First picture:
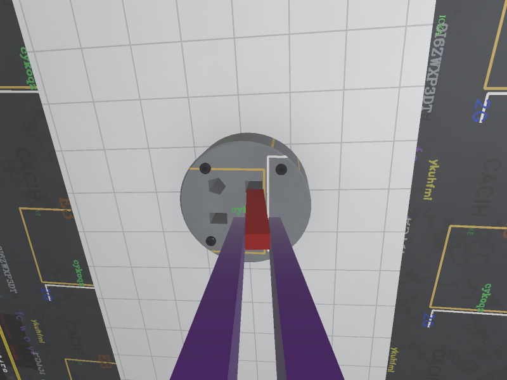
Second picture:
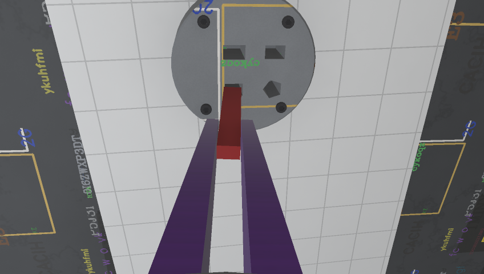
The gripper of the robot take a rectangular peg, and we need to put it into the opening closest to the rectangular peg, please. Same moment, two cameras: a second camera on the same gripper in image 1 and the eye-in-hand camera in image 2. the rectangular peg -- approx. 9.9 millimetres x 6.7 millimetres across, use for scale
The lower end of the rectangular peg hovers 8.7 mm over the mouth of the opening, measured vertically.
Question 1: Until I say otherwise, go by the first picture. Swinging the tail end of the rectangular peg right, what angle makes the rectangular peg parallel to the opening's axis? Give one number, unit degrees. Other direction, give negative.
-5
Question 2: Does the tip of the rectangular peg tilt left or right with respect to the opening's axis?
left
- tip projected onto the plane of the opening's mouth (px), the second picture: (231,87)
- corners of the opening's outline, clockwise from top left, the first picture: (245,180), (262,181), (262,192), (245,192)
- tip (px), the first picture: (255,194)
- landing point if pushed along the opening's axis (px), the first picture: (256,189)
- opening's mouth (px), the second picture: (233,89)
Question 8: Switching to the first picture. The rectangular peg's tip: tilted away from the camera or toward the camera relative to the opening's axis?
away
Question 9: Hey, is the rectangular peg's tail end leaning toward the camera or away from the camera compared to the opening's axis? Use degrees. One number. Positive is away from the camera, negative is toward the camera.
-6
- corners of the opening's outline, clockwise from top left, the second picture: (224,83), (242,83), (242,95), (224,96)
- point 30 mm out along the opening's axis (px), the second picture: (239,109)
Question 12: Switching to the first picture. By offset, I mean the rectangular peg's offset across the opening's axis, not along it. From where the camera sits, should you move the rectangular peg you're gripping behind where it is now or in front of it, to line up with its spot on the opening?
In front
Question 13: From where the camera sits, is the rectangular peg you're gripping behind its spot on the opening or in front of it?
Behind
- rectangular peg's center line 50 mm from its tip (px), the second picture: (229,139)
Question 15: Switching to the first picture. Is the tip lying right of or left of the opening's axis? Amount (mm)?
right, 2.0 mm
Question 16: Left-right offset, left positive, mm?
-2.0 mm
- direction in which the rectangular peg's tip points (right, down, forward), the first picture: [-0.02, -0.27, 0.96]
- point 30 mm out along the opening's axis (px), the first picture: (247,206)
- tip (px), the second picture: (232,92)
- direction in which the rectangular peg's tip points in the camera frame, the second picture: [0.00, -0.52, 0.85]
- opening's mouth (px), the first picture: (253,186)
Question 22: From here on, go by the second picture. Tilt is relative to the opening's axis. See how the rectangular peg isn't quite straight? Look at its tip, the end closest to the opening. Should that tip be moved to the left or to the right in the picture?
Left
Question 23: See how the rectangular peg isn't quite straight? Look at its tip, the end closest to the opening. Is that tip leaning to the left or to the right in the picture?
Right
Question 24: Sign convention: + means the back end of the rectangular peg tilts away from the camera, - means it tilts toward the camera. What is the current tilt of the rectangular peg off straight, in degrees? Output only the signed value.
+2
